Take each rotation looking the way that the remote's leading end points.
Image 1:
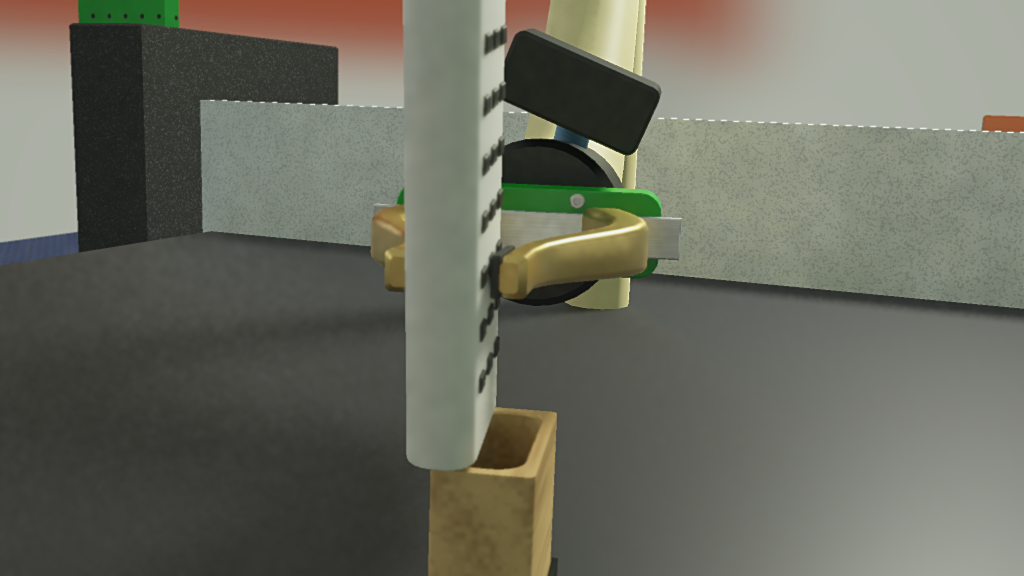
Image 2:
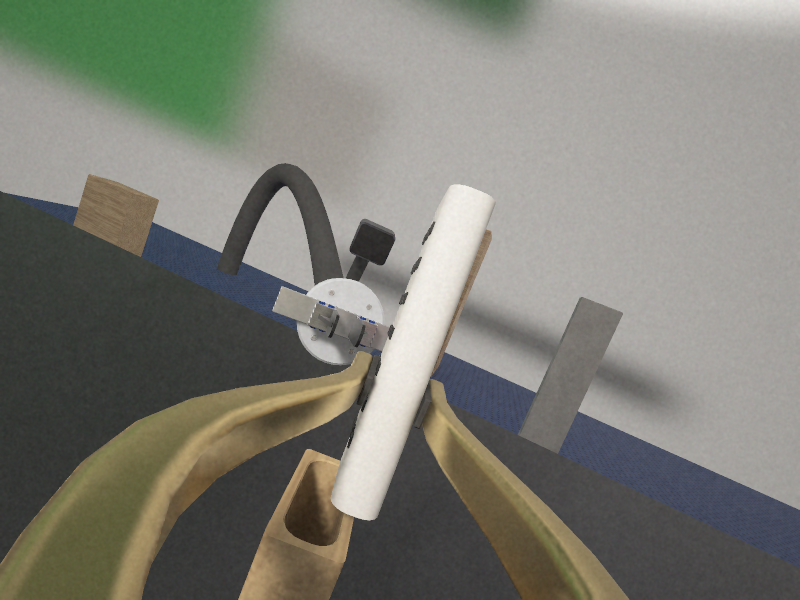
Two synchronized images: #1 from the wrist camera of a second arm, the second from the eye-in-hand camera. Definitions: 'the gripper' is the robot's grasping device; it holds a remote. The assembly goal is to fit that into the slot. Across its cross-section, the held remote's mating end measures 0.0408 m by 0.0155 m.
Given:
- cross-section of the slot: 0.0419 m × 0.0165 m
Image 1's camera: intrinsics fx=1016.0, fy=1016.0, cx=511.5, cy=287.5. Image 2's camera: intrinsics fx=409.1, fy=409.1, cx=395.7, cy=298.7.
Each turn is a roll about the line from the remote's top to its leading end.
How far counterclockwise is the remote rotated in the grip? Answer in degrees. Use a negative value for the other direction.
1
